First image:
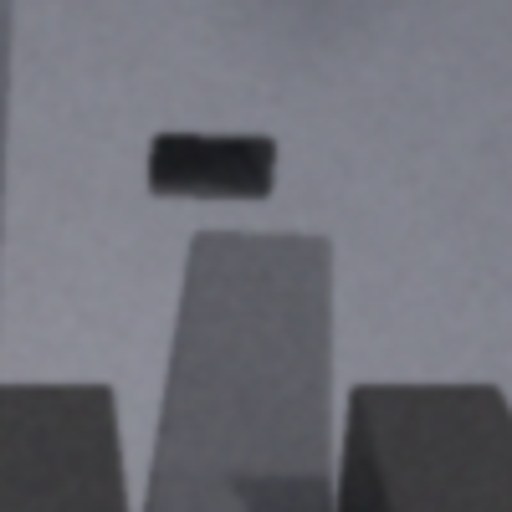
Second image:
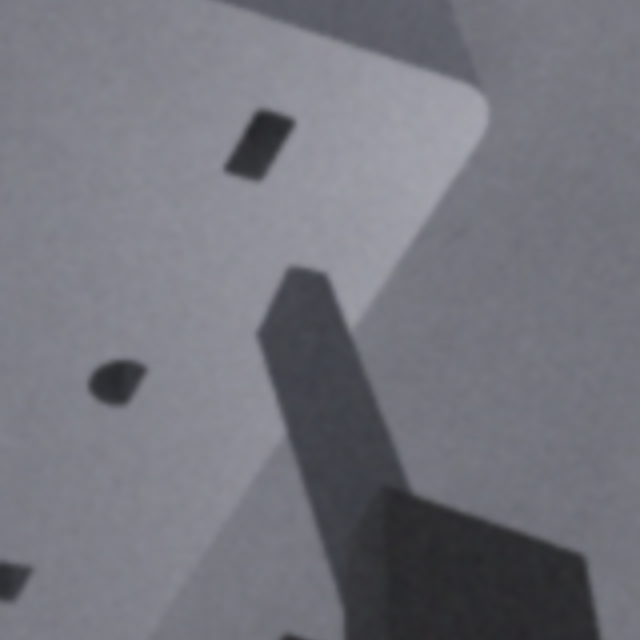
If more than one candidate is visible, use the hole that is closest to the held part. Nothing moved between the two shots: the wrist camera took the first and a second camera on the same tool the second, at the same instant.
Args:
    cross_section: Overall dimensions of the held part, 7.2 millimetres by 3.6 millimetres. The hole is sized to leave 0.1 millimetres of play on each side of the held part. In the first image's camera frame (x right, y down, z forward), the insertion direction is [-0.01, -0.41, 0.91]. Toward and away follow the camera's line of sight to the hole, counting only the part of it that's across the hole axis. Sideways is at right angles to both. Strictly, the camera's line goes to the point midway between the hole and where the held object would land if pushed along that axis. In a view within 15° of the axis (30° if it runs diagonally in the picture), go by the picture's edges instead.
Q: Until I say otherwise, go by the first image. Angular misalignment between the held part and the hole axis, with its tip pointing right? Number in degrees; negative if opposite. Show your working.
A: Tip at (259, 266)
30 mm back along its center line: (241, 483)
If it were straight, that would be at (363, 477)
The difference has a component of 112.0 px left
At about 24.92 px/mm, that's 112.0 / 24.92 = 4.5 mm
Its tail end leans asin(4.5 / 30) = 9° that way, so its tip points right
So: 9

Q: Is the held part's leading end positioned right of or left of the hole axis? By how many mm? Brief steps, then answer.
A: Tip at (259, 266), hole at (211, 167)
Gap along the axis ≈ 20.3 mm
Pushed straight in, it lands at (211, 168)
Its miss has a component of 0.9 px left
Scale that way ≈ 17.06 px/mm
Offset = 0.9 / 17.06 = 0.1 mm
So: 0.1 mm left
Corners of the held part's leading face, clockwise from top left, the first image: (191, 229), (332, 235), (327, 302), (188, 295)
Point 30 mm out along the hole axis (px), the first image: (287, 321)
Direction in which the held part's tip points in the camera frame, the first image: [0.16, -0.41, 0.90]
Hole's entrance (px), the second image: (259, 145)
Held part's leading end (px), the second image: (292, 306)
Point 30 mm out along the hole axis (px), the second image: (312, 395)
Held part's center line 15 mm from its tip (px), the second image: (333, 422)
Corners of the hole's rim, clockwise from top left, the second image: (258, 106), (298, 119), (261, 183), (221, 171)
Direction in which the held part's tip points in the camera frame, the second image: [-0.25, -0.52, 0.82]
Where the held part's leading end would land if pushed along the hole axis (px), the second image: (258, 145)
